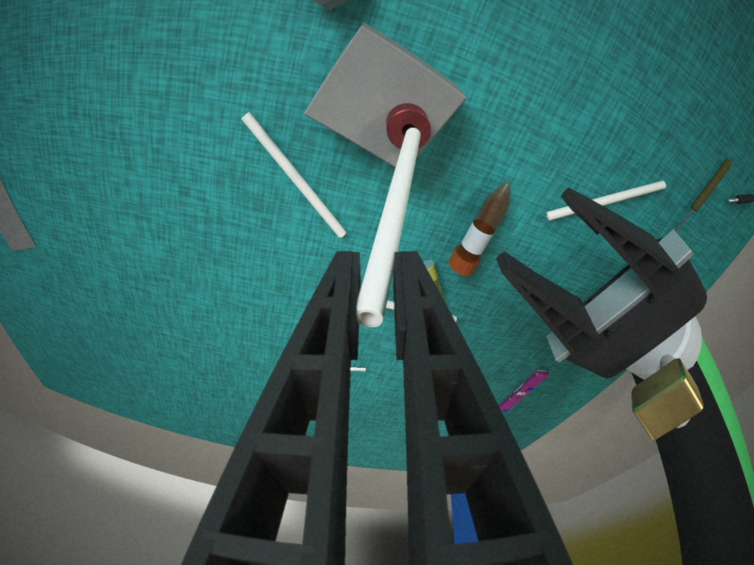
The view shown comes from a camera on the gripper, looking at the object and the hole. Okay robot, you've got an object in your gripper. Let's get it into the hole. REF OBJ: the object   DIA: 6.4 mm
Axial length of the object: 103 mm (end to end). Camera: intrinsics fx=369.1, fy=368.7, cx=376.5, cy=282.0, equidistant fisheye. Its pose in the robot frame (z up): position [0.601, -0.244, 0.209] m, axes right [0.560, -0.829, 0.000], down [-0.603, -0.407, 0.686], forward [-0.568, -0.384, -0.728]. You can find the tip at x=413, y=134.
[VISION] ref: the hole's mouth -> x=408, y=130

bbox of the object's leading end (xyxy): [405, 127, 420, 141]
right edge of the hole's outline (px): x=415, y=129
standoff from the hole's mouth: 12 mm
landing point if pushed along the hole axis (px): x=410, y=125
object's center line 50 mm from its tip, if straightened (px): x=426, y=189
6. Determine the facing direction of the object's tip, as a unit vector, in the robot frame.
[0.11, -0.13, -0.99]
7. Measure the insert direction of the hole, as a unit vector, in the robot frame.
[0.00, 0.00, -1.00]
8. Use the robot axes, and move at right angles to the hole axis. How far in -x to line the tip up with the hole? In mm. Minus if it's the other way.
3
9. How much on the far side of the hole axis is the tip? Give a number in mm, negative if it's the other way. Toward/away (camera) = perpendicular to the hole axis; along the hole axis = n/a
-2
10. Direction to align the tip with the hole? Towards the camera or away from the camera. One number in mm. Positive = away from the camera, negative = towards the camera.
2
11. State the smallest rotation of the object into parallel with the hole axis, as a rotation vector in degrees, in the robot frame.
[7, 6, 0]
